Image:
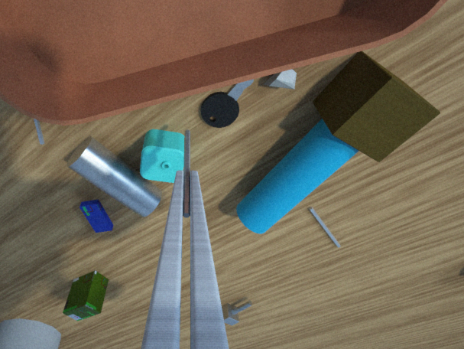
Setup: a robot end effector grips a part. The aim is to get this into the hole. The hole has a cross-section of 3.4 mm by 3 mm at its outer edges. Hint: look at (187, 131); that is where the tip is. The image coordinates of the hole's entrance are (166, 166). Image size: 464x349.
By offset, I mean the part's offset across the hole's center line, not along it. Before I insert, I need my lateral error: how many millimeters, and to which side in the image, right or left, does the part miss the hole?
11 mm, right

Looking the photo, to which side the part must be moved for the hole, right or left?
Left

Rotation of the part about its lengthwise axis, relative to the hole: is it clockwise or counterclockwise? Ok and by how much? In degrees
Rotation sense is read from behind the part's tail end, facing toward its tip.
Unclear from this view: probably between 31 degrees clockwise and 28 degrees counterclockwise. A closer look or another angle would help.

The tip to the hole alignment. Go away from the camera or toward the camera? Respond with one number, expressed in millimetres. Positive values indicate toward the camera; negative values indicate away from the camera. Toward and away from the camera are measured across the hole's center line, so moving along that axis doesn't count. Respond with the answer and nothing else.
-29

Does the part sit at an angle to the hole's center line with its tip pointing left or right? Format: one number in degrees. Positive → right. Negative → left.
-1
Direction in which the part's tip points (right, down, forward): [0.00, -0.63, 0.78]
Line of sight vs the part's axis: 33 degrees
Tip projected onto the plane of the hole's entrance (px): (187, 127)
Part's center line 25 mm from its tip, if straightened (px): (186, 160)
